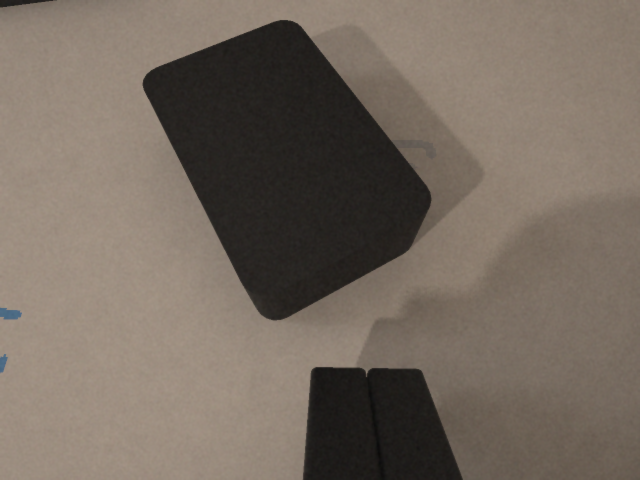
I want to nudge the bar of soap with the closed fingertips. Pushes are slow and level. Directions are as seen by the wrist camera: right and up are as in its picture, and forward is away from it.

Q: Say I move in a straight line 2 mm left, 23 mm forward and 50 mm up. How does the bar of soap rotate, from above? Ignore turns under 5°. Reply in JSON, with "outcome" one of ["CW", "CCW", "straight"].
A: {"outcome": "CCW"}
